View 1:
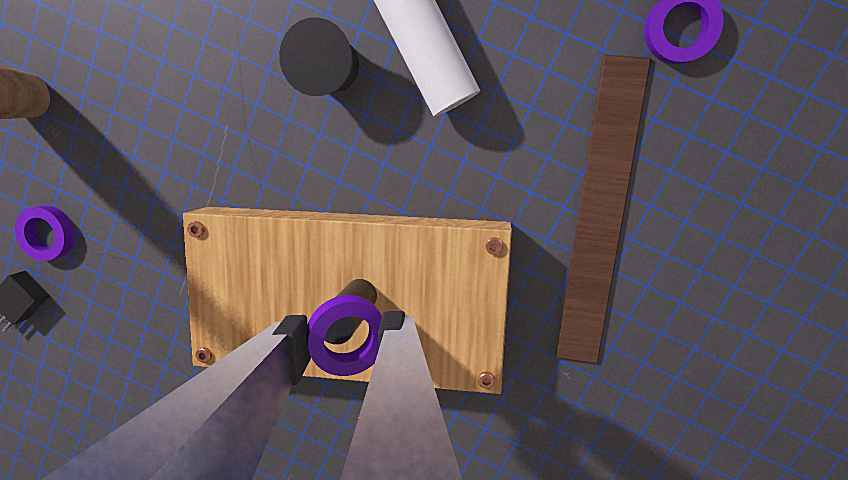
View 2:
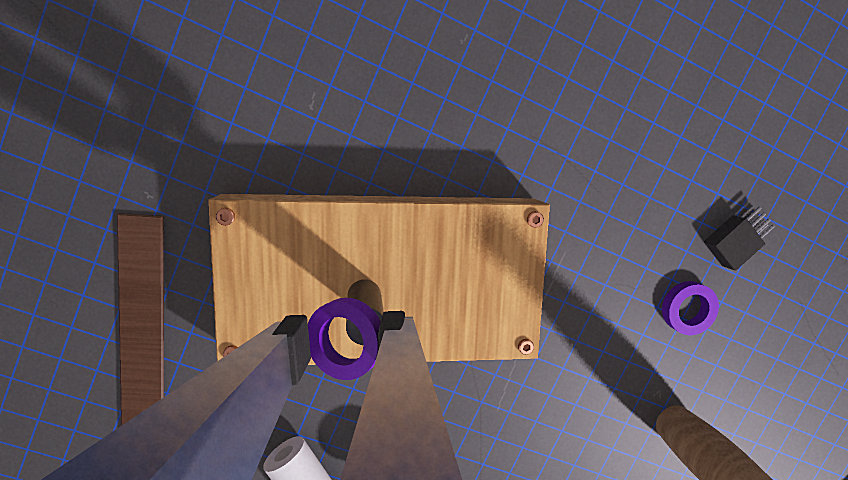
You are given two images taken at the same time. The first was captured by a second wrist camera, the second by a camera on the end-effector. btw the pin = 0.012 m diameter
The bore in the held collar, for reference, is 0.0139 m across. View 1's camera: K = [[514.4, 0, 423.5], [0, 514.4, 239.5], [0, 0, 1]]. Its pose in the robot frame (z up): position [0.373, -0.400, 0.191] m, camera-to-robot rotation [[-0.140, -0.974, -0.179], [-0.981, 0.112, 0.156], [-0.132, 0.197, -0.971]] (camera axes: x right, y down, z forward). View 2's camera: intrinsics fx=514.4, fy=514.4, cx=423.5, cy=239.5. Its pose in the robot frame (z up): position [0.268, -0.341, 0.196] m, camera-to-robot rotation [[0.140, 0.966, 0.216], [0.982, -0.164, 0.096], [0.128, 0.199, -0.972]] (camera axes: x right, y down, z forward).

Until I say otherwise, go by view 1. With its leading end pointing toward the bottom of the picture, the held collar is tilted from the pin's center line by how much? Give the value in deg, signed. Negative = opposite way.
-4
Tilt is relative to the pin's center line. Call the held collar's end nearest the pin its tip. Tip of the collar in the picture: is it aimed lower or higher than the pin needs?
higher
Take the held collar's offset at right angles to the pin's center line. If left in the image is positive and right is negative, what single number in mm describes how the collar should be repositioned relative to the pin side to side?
+5 mm
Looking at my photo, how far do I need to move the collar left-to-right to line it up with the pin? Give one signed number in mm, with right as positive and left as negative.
-5 mm
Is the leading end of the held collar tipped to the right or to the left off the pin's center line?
Left
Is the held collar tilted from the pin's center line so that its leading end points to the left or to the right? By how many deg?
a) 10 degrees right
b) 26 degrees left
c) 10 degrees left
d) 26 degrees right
b
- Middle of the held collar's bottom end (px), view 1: (345, 331)
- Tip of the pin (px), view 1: (334, 325)
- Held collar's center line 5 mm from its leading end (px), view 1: (348, 338)
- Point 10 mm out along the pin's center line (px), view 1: (324, 338)
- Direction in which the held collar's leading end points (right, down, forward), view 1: [-0.32, -0.26, 0.91]
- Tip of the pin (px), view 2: (365, 326)
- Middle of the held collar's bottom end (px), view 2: (349, 335)
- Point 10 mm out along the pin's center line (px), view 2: (366, 339)
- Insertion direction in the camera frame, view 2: [-0.13, -0.20, 0.97]
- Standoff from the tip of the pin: 5 mm
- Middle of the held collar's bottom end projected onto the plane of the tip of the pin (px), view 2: (350, 329)
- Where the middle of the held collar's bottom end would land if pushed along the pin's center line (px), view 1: (350, 325)
